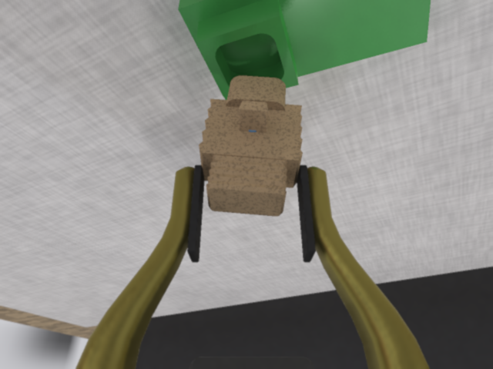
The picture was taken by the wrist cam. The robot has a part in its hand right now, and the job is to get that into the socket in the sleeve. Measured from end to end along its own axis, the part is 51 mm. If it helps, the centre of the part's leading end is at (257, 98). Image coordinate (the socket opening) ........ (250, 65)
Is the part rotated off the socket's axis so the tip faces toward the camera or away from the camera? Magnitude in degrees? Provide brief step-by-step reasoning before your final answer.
Tip at (257, 98)
50 mm back along its center line: (245, 199)
If it were straight, that would be at (261, 208)
The difference has a component of 7.6 px toward the camera
At about 1.66 px/mm, that's 7.6 / 1.66 = 4.6 mm
Its tail end leans asin(4.6 / 50) = 5° that way, so its tip points away from the camera
=> 5° away

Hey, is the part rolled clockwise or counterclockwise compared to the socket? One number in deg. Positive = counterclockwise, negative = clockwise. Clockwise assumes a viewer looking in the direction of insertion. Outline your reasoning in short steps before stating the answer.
Across its tip, its midline runs from (232, 96) to (282, 100)
Matched to the socket, that would run from (233, 103) to (282, 93)
So it's rolled about 20° clockwise
=> -20

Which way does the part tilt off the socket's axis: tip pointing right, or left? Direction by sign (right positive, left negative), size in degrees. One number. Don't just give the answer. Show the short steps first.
Tip at (257, 98)
50 mm back along its center line: (245, 199)
If it were straight, that would be at (261, 208)
The difference has a component of 15.4 px left
At about 3.23 px/mm, that's 15.4 / 3.23 = 4.8 mm
Its tail end leans asin(4.8 / 50) = 6° that way, so its tip points right
=> 6

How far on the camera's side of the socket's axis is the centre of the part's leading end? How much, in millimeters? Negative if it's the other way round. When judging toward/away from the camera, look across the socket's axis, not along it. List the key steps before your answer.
Tip at (257, 98), socket at (250, 65)
Gap along the axis ≈ 11.8 mm
Pushed straight in, it lands at (256, 79)
Its miss has a component of 14.2 px away from the camera
Scale that way ≈ 2.03 px/mm
Offset = 14.2 / 2.03 = 7.0 mm
=> -7.0

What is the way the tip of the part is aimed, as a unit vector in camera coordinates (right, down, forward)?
[0.09, -0.77, 0.63]

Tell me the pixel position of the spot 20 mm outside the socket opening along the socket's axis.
(251, 99)

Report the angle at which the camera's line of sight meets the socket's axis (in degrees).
37

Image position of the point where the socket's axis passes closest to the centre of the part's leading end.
(250, 84)
